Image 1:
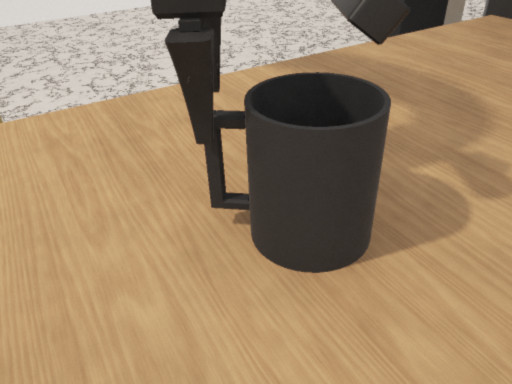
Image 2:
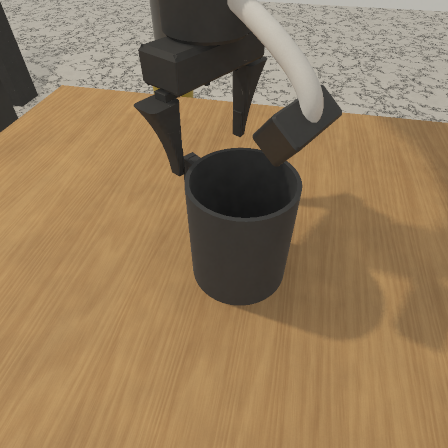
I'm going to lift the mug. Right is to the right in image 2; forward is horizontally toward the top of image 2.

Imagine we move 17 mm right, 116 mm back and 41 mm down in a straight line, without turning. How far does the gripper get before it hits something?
About 36 mm
